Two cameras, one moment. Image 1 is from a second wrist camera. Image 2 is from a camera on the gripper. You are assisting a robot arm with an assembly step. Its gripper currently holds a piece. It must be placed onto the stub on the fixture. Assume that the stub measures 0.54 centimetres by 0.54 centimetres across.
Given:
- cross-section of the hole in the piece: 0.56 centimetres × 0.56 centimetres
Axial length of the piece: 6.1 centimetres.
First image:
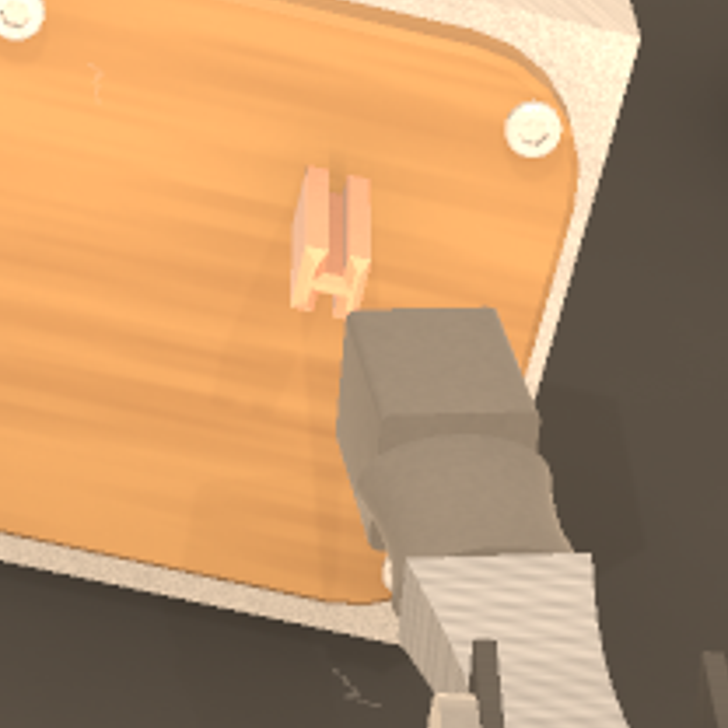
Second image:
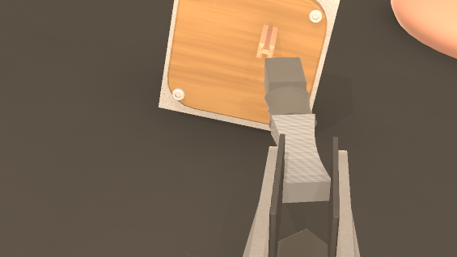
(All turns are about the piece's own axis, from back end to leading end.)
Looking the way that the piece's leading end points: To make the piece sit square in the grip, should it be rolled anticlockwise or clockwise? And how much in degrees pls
anticlockwise, 1°
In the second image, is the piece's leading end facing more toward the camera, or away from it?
away
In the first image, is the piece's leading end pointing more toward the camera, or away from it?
away
